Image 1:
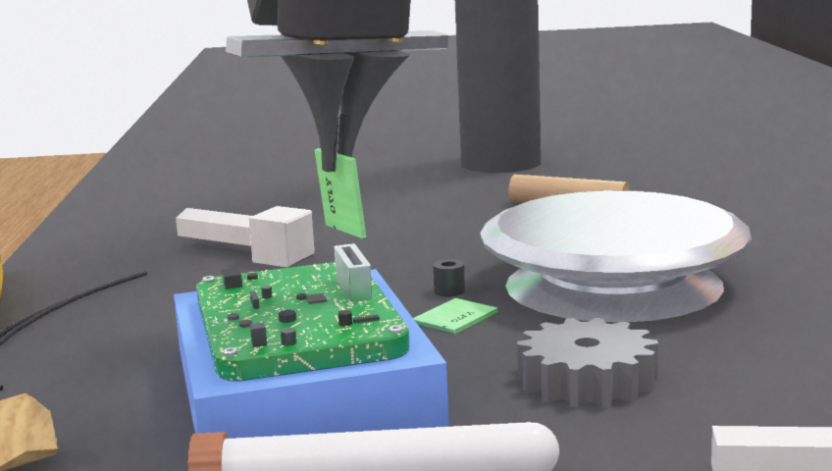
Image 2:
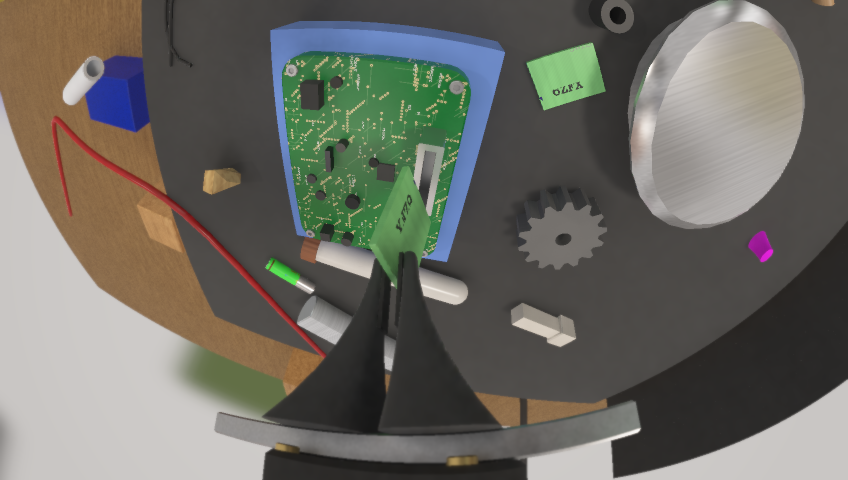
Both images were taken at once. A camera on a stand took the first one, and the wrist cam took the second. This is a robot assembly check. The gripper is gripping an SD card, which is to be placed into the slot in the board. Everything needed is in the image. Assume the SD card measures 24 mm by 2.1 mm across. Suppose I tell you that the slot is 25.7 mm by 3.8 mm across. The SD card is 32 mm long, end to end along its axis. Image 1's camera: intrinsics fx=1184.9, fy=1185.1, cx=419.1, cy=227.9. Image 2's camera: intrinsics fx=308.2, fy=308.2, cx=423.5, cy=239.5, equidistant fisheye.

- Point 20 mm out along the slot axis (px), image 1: (348, 206)
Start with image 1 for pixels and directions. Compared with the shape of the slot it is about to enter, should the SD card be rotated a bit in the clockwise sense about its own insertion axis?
Yes
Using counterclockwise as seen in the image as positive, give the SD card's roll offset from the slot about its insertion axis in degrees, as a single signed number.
25
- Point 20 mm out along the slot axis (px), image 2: (418, 220)
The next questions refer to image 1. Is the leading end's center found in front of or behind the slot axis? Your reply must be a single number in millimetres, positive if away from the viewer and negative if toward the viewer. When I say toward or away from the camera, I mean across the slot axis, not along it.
1.0
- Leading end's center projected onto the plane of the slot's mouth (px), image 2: (421, 179)
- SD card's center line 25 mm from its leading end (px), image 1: (337, 171)
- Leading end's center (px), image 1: (345, 231)
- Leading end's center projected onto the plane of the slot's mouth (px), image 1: (347, 255)
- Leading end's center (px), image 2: (417, 196)
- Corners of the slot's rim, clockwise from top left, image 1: (340, 247), (350, 246), (363, 264), (353, 265)
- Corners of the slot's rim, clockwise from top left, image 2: (424, 150), (436, 152), (425, 210), (415, 209)
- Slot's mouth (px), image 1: (351, 255)
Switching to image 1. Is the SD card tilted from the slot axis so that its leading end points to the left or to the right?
Right
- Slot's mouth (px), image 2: (425, 182)
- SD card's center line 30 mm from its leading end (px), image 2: (393, 269)
